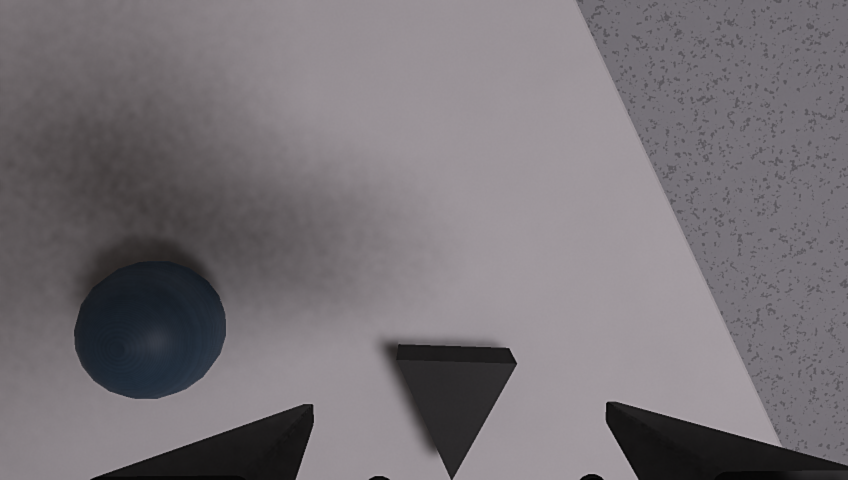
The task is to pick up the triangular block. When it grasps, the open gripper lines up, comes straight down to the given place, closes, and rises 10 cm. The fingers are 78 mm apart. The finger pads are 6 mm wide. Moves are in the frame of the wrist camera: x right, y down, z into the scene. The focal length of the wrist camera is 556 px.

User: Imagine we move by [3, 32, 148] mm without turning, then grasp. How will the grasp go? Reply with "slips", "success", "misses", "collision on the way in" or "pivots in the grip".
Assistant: success
